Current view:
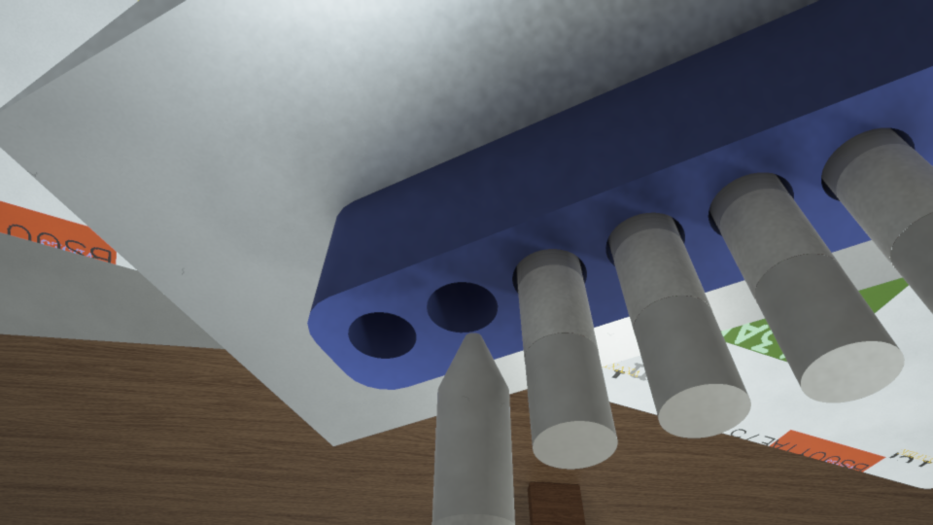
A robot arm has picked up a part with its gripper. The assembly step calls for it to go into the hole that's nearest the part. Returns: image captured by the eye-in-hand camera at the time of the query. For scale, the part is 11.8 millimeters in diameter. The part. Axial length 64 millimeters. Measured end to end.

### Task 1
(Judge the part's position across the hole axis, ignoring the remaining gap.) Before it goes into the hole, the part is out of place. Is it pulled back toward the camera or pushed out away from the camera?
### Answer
Pulled back

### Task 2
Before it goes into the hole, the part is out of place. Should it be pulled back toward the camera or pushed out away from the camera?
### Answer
Pushed out

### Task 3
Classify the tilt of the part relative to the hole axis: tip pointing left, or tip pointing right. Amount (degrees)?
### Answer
right, 0.2°

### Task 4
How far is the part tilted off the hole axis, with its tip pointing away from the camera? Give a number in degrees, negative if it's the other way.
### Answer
-9.7
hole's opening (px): [462, 308]
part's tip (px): [473, 337]
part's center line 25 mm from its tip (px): [473, 479]
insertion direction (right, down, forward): [0.00, -0.65, 0.76]
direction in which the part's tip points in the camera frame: [0.01, -0.77, 0.64]
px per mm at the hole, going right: 5.2
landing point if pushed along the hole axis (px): [473, 296]
